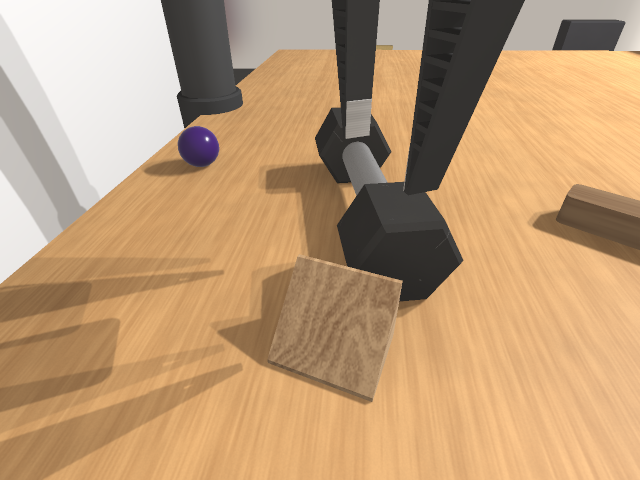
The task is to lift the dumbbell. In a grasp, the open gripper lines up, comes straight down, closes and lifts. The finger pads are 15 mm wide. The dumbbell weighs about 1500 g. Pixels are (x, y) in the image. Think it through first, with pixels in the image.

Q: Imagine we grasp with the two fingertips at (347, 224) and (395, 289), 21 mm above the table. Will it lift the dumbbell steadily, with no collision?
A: Way in: a finger hits the wedge at (394, 279).
Answer: No.
